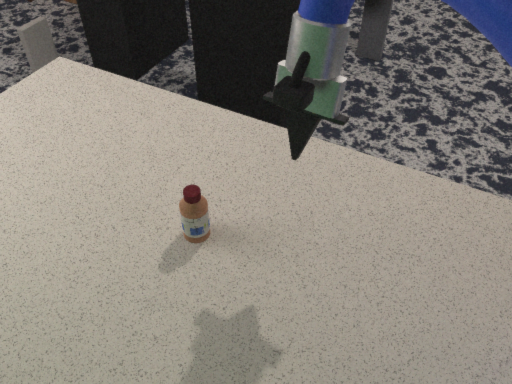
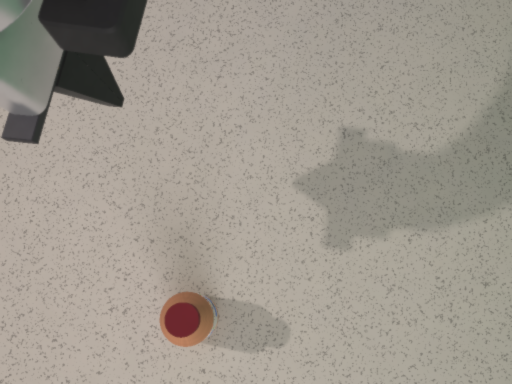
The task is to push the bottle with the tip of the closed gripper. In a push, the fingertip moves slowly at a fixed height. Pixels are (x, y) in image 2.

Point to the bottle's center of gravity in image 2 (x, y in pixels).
(190, 318)
